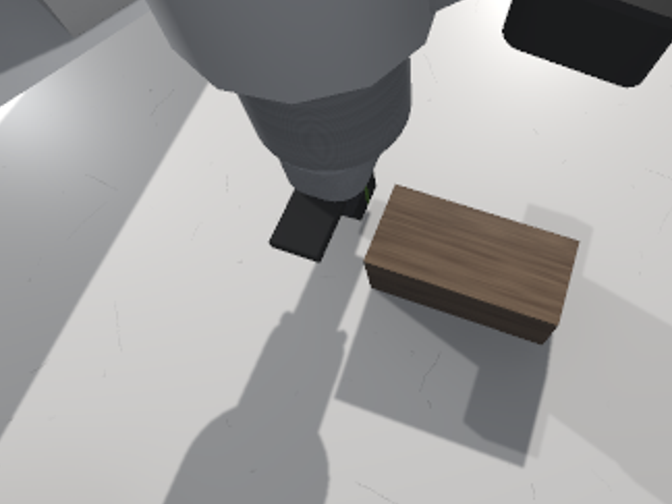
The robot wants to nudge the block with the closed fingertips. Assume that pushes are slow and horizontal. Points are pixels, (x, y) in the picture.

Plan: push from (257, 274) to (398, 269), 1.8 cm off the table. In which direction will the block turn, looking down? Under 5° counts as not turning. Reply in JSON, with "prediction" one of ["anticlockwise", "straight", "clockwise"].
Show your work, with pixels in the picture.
In the picture, it goes mostly right.
The center of mass is at (469, 265).
The push's line passes through the center of mass.
Pushing right, through the center of mass, slides it with almost no turn.
Answer: {"prediction": "straight"}
